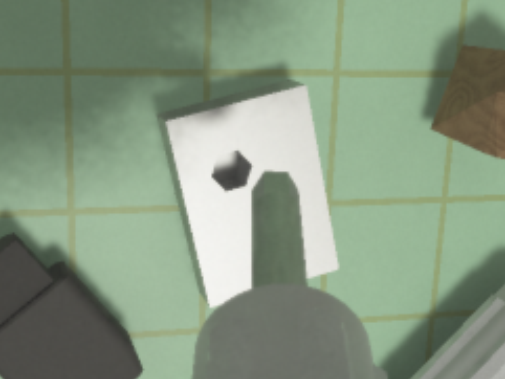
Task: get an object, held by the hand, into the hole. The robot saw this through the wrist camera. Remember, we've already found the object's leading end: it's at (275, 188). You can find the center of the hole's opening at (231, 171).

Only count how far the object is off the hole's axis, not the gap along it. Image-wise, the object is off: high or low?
High
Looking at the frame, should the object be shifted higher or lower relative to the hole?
Lower
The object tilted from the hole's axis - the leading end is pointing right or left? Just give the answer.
Right
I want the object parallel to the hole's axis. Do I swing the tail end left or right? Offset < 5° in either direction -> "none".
Right
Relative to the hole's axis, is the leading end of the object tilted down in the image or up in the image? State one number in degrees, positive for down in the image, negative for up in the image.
-13
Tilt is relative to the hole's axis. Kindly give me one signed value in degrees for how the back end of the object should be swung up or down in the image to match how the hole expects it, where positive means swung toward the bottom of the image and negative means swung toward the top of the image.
-13°
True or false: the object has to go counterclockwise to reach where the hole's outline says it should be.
True.
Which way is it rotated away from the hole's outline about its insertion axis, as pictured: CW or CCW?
CW
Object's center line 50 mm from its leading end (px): (282, 350)
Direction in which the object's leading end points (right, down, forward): [0.02, -0.53, 0.85]
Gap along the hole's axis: 32.9 mm
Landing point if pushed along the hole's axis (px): (228, 155)
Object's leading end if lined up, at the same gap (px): (278, 206)
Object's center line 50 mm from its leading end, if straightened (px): (390, 270)
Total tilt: 20°
